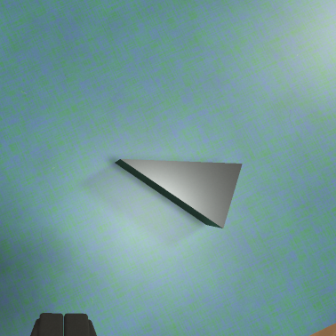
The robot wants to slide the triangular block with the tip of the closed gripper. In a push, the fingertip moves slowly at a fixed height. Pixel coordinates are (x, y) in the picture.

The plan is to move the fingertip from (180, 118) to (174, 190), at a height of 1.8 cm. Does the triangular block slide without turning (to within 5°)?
No
